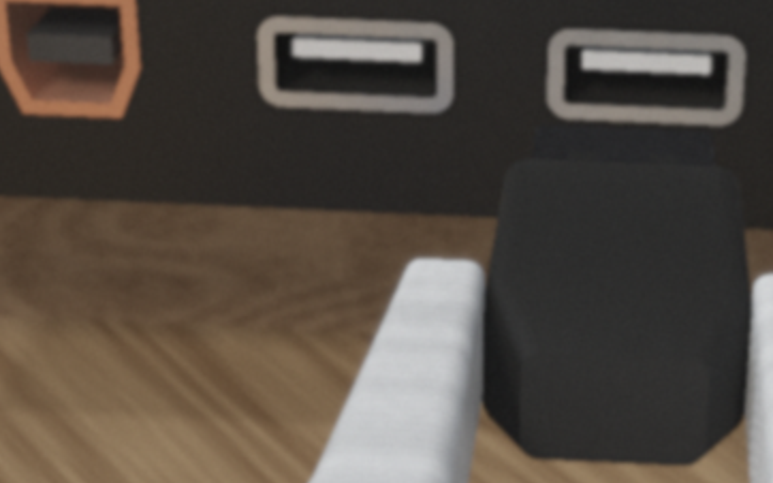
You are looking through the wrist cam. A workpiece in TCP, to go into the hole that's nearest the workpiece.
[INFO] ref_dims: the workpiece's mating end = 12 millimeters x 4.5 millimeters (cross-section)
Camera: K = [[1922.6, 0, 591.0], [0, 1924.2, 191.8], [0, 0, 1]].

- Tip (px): [623, 157]
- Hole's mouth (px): [645, 77]
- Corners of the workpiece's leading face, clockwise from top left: [536, 123], [713, 130], [709, 191], [534, 184]
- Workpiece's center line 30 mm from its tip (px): [615, 367]
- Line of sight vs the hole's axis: 22°
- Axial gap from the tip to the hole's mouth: 14.9 mm
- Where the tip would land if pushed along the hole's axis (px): [626, 76]

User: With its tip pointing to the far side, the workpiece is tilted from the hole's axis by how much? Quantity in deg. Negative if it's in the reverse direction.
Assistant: 2

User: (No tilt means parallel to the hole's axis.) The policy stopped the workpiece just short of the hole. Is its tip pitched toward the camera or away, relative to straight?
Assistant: Its tip is pitched away from the camera.
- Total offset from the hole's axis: 1.4 mm
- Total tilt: 2°
